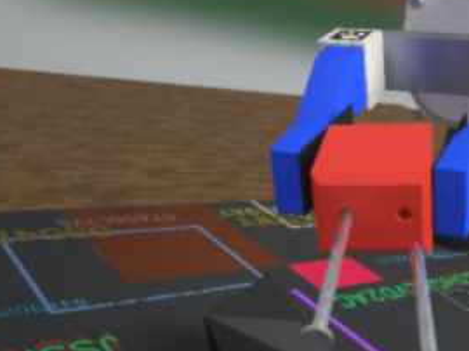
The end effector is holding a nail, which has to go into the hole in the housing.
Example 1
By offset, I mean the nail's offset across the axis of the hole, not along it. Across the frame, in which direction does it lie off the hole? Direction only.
right
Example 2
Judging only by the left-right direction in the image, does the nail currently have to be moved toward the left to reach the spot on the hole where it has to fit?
Yes
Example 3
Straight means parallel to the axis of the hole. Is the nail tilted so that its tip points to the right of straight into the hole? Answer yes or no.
no
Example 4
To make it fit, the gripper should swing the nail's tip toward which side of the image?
Right
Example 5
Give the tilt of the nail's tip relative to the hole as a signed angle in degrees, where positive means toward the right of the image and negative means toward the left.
-6°
